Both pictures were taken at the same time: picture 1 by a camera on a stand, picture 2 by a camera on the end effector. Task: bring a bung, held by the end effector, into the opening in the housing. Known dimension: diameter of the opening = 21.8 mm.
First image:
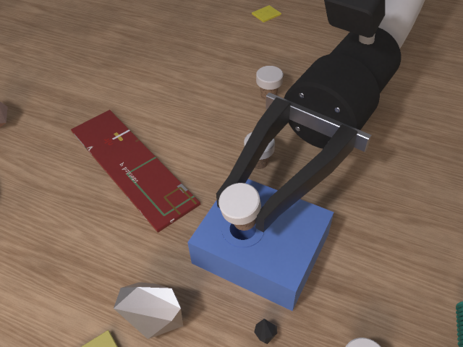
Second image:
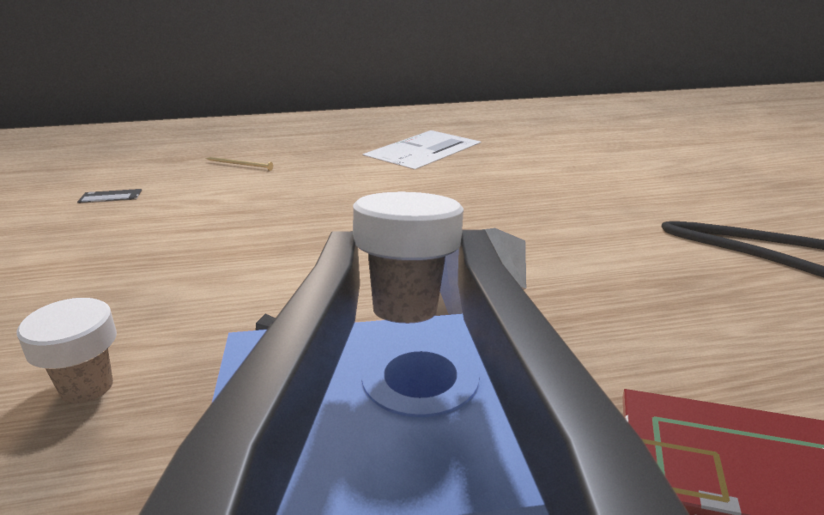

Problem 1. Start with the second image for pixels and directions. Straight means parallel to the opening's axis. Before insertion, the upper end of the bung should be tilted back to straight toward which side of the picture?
Left
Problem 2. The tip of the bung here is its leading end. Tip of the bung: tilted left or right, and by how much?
Left by 2°
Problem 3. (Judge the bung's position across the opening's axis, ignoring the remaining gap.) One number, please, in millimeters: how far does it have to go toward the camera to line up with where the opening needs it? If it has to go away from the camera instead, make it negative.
+3.4 mm
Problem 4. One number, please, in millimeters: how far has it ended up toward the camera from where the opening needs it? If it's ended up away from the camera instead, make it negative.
-3.4 mm
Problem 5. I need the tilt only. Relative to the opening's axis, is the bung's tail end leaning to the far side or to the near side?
Far side
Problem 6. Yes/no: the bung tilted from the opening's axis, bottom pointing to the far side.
No
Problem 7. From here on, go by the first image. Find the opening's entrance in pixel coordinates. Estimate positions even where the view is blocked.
(243, 228)
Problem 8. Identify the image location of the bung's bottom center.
(244, 219)
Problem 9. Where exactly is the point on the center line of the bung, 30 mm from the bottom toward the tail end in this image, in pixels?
(239, 200)
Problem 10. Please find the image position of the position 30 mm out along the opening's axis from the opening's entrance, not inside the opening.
(242, 206)
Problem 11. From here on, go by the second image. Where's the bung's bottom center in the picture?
(405, 310)
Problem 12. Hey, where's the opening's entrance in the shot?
(420, 373)
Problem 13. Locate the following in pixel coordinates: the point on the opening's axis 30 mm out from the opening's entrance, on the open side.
(420, 286)
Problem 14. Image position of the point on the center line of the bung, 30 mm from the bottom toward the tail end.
(408, 208)
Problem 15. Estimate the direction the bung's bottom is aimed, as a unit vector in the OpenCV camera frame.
[-0.03, 0.95, 0.31]
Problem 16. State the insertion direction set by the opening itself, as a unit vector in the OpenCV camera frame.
[0.01, 0.88, 0.47]
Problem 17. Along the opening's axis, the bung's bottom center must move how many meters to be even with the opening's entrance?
0.0201 m
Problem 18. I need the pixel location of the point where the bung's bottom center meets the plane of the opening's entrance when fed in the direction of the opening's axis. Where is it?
(405, 366)
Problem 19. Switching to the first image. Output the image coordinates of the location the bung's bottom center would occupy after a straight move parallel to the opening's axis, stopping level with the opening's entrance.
(245, 234)
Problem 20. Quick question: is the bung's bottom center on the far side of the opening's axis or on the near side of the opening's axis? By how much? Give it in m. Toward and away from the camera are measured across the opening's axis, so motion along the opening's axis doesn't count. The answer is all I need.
Near side, 0.0053 m
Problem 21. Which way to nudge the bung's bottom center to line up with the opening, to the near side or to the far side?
Far side
